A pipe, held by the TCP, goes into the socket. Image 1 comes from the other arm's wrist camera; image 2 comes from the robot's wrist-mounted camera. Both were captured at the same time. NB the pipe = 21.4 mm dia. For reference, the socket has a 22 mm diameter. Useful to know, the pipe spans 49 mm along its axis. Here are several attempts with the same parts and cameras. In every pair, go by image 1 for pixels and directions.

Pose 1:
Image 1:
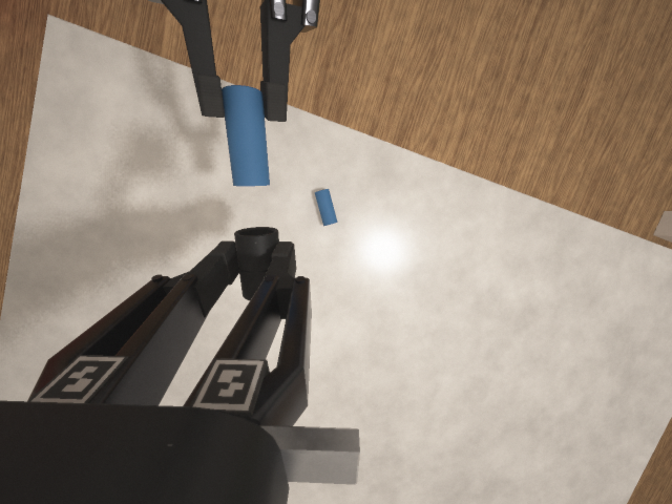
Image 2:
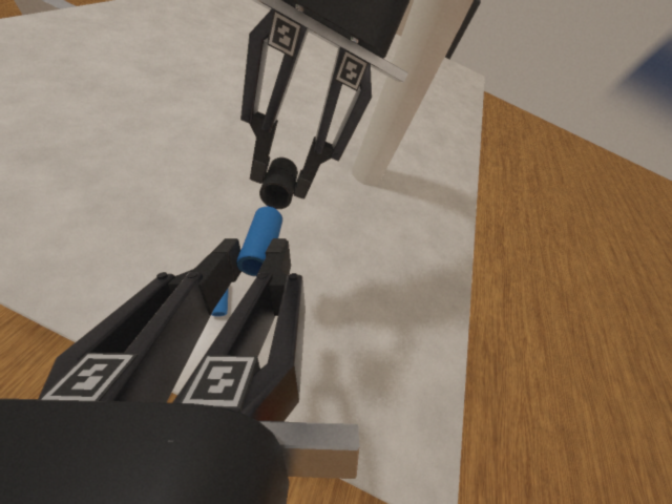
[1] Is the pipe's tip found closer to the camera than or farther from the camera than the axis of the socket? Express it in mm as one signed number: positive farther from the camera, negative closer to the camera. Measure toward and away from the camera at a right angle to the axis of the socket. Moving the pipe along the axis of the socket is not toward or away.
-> 0
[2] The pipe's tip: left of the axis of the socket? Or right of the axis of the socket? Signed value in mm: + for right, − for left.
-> 0
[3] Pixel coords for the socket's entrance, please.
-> (256, 231)
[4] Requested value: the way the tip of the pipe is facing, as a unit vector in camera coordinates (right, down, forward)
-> [0.00, 0.95, 0.32]
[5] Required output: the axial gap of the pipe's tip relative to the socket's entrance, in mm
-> 28 mm

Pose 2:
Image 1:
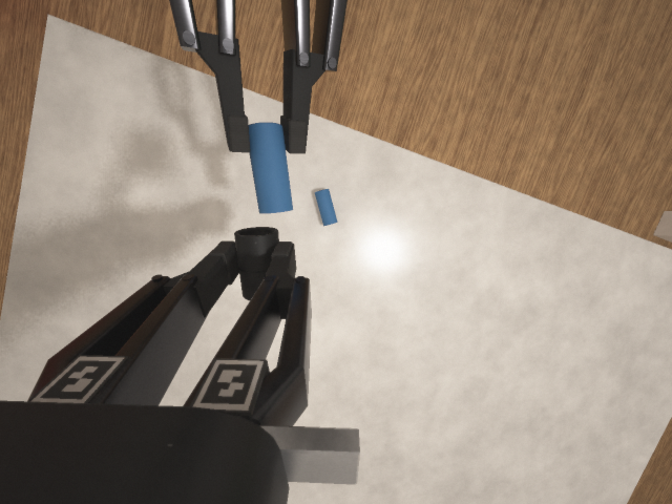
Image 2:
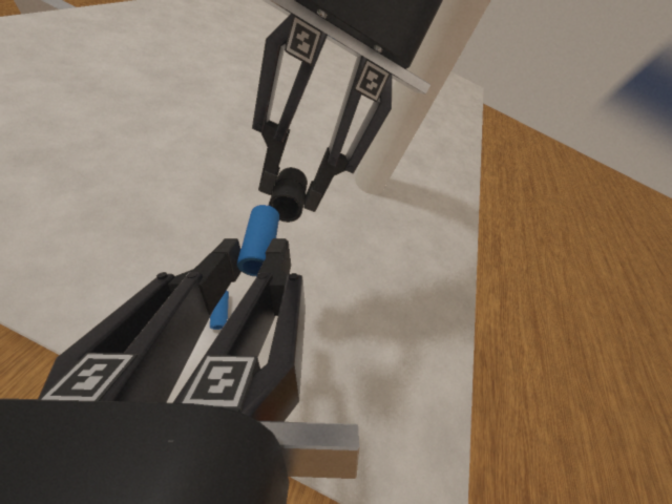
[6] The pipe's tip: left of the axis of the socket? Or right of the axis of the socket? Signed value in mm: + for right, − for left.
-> 13
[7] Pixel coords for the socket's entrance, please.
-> (256, 231)
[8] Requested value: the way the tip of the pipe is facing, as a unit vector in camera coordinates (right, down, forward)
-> [0.09, 0.96, 0.28]
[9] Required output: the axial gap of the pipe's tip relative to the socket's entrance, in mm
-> 12 mm
